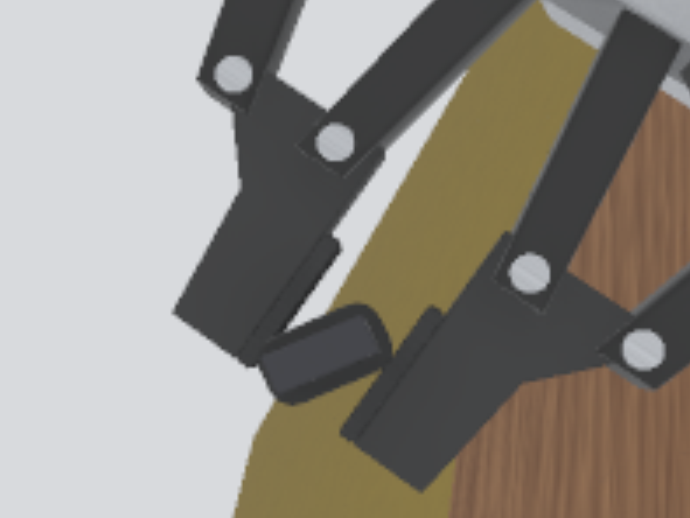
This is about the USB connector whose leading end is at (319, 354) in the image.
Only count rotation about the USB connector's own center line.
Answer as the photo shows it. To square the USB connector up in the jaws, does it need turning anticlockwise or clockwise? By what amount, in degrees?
31 deg anticlockwise
